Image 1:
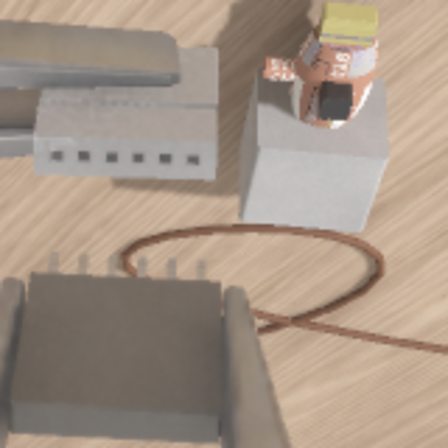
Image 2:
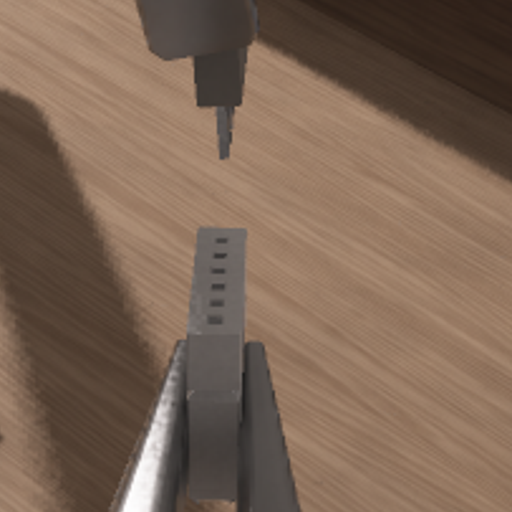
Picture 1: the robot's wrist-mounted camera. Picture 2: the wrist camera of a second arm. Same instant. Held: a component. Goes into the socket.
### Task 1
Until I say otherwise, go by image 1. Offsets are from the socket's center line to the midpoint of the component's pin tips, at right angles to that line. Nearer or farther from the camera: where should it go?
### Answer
nearer
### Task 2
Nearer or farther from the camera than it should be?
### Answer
farther
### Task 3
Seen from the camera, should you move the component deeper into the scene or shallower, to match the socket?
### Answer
Shallower
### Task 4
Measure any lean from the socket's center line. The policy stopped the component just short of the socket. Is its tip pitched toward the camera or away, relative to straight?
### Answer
Its tip is pitched away from the camera.
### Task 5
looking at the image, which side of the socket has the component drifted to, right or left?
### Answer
right
